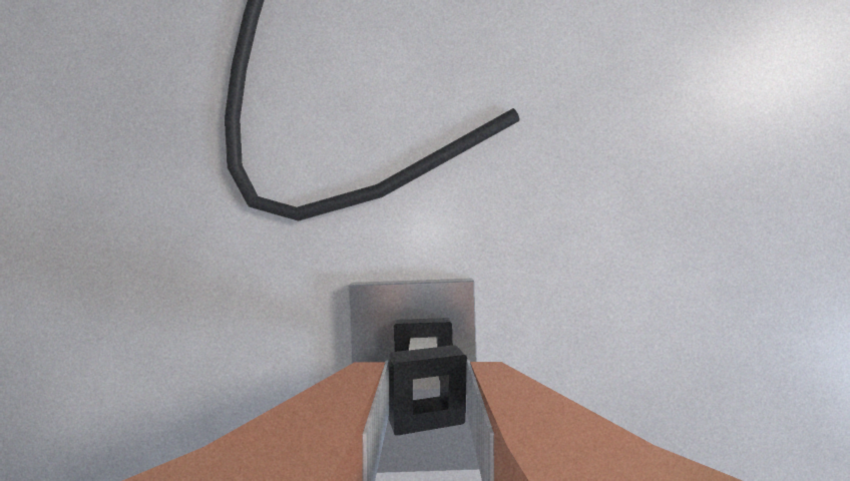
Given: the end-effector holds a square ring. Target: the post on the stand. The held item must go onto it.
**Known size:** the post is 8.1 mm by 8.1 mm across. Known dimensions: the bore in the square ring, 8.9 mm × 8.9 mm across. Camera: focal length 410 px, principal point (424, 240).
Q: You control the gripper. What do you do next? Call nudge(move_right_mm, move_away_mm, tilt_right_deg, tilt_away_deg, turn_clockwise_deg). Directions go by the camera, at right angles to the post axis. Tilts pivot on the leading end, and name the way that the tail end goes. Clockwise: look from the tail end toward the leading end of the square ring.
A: nudge(-0.1, -0.8, -17, -7, -2)
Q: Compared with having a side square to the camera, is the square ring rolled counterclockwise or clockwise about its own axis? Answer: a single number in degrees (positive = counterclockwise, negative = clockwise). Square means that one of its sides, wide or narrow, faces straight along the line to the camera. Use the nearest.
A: -29.4
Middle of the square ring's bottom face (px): (423, 382)
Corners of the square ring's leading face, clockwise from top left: (388, 351), (457, 344), (456, 410), (388, 421)
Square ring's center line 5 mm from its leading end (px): (429, 391)
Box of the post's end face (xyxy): [407, 358, 439, 389]
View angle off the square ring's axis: 31.8°
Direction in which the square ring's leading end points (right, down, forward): [-0.29, -0.14, 0.95]
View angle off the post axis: 19.2°
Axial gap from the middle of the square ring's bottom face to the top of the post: 3.8 mm
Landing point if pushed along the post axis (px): (423, 376)
